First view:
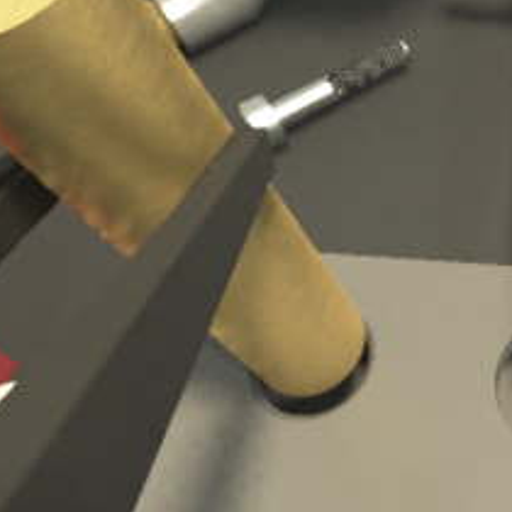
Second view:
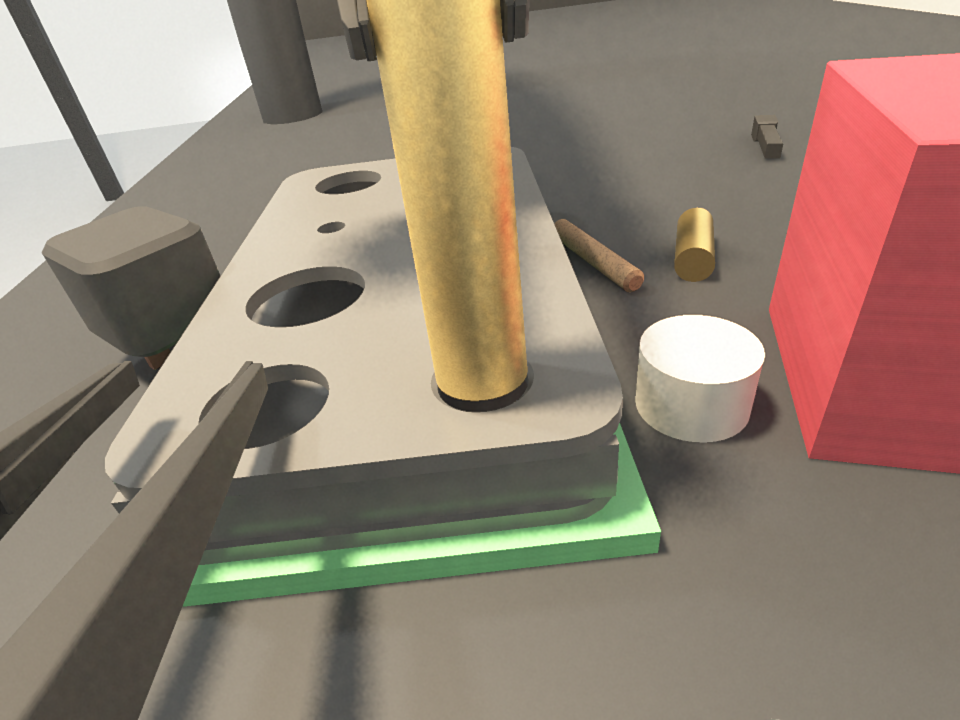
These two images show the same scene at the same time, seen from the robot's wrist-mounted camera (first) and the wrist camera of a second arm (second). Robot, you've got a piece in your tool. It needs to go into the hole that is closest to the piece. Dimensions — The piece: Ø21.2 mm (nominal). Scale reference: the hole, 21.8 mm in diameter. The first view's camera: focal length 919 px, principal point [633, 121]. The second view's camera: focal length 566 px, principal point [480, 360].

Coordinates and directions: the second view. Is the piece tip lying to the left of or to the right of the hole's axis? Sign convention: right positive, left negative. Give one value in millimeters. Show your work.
Lower end at [481, 372], hole at [482, 377]
Gap along the axis ≈ 3.2 mm
Pushed straight in, it lands at [482, 383]
Its miss has a component of 0.1 px right
Scale that way ≈ 4.25 px/mm
Offset = 0.1 / 4.25 = 0.0 mm
So: 0.0

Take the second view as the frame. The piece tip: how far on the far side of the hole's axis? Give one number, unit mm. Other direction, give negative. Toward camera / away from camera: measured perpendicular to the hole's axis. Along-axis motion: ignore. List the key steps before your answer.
The second view: lower end at [481, 372], hole at [482, 377]
The first view: lower end at [310, 342], hole at [312, 359]
Let g be the gap along the axis, d the offset away from the second view's camera, and s the offset to the right in the second view
s ≈ 0.0 mm
In the second view it looks 1.2 mm out along the axis: 0.79 g + 0.62 d = 1.2
In the first view it looks 2.8 mm out along the axis: 0.48 g - 0.61 d + 0.63 s = 2.8
Solving: g = 3.2 mm, d = -2.1 mm
So: -2.1

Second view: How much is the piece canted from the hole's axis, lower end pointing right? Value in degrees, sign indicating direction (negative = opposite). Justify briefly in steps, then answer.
Lower end at [481, 372]
50 mm back along its center line: [452, 147]
If it were straight, that would be at [453, 151]
The difference has a component of 0.3 px left
At about 5.54 px/mm, that's 0.3 / 5.54 = 0.1 mm
Its back end leans asin(0.1 / 50) = 0° that way
So: 0

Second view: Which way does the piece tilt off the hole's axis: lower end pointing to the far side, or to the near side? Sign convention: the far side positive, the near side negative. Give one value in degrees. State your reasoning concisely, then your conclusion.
If it were straight, the piece would be seen about 52° from end-on
It's seen about 56° from end-on
Its back end leans 56 - 52 = 4° to the far side, so its lower end points to the near side
So: -4
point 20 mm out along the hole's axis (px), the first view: [281, 316]
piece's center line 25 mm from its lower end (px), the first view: [267, 293]
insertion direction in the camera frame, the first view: [0.00, 0.60, 0.80]
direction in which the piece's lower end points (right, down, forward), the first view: [0.00, 0.54, 0.84]
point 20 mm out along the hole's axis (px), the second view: [472, 305]
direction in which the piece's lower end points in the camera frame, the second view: [0.11, 0.83, 0.54]
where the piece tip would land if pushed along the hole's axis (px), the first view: [314, 349]
